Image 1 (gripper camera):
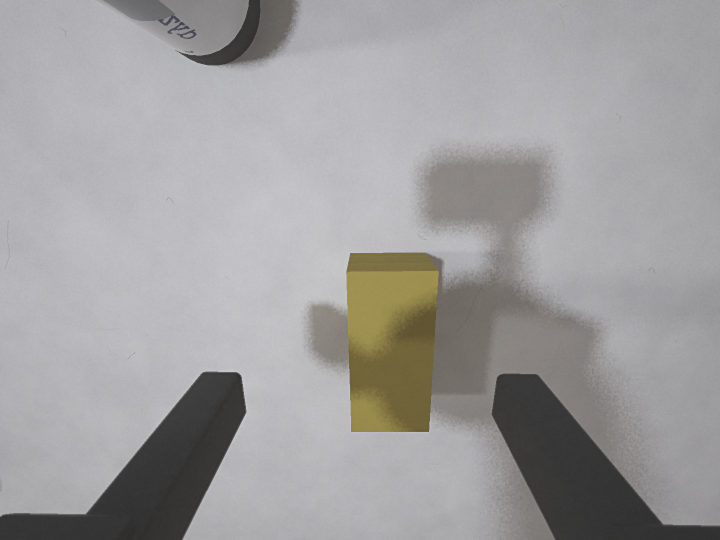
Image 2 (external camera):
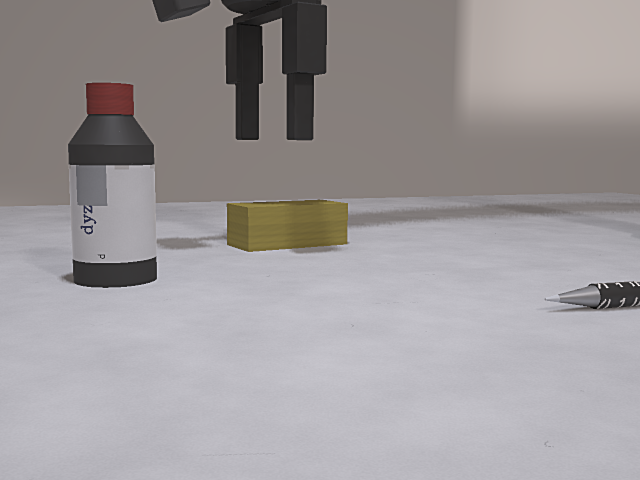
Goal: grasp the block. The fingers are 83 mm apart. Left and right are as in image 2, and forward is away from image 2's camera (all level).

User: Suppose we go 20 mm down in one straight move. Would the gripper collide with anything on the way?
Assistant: No.
